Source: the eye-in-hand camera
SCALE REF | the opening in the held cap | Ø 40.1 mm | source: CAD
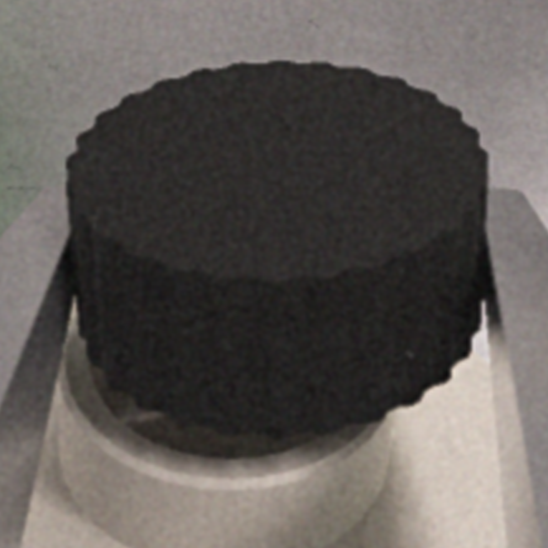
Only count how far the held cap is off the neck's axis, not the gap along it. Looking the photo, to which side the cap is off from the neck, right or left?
Right

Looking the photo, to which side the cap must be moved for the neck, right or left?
Left

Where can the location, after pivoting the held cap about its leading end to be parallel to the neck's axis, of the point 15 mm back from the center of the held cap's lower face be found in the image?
[288, 194]

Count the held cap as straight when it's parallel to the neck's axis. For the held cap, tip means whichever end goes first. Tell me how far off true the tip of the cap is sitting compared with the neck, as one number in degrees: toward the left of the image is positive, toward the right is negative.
-4°

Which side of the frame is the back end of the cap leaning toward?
Left

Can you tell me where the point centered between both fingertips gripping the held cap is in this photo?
[284, 201]

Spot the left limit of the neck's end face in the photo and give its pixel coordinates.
[66, 344]

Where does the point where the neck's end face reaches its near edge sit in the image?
[220, 478]

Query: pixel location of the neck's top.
[230, 353]

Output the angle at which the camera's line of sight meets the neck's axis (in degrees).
47°

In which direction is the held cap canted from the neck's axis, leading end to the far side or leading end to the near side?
Near side

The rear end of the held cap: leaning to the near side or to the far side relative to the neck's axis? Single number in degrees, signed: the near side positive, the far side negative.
-5

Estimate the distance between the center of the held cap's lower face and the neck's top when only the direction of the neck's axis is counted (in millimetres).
8.1 mm

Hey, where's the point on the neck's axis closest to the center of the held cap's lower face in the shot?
[233, 298]

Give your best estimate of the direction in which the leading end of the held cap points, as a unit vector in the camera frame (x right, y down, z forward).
[0.00, 0.90, 0.43]

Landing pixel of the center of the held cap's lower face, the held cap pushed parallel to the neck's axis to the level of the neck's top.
[277, 357]

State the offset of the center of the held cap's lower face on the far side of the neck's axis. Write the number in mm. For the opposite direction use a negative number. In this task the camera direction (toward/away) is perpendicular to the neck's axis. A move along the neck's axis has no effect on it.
-0.3
